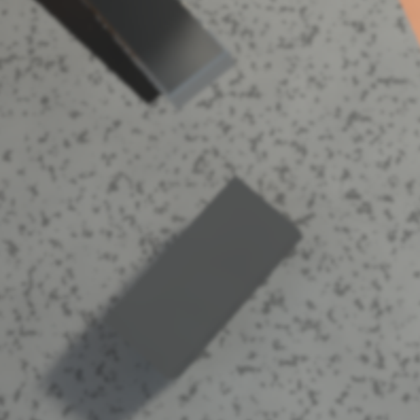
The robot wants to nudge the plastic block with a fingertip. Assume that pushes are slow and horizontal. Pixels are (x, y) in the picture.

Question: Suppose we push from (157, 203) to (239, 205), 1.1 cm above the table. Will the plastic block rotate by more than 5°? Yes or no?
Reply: Yes
